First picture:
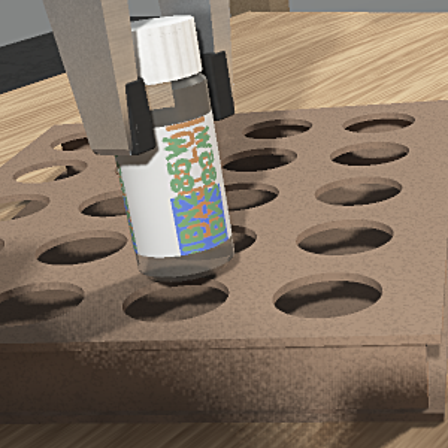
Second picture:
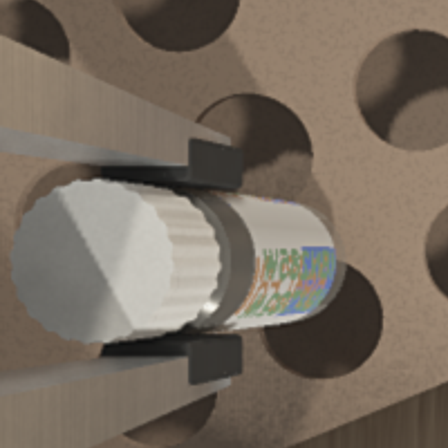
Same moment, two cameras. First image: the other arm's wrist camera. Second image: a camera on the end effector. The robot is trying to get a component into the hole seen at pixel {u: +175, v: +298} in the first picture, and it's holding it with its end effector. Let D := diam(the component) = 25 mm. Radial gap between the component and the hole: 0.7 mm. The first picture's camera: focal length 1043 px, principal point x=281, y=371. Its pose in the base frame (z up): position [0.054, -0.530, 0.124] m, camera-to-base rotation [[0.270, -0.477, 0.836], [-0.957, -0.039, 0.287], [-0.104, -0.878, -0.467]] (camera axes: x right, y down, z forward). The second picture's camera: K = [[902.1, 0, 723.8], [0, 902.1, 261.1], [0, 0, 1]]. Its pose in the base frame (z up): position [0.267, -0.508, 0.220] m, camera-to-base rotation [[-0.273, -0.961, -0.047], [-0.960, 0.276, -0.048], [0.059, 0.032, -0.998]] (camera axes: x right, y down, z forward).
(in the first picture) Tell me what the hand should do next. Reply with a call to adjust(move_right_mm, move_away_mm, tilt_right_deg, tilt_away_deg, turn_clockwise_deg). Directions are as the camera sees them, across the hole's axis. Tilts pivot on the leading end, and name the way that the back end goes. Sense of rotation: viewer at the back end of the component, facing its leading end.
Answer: adjust(-4.2, -12.7, 1, -4, 0)
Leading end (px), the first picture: x=187, y=267
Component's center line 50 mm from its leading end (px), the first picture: x=150, y=67
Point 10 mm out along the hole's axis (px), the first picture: x=169, y=261
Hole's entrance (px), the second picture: x=320, y=319
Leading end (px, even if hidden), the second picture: x=290, y=261
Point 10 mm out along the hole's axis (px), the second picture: x=301, y=323
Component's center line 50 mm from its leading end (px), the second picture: x=136, y=261
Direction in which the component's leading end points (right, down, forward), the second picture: [0.00, 0.00, 1.00]
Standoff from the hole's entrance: 2.8 mm
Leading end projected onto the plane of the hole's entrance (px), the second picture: x=296, y=261
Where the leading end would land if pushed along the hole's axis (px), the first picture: x=189, y=277

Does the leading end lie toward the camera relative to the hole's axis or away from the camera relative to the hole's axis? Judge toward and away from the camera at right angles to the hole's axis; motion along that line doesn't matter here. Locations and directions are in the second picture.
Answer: Away

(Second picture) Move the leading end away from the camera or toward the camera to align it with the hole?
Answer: Toward
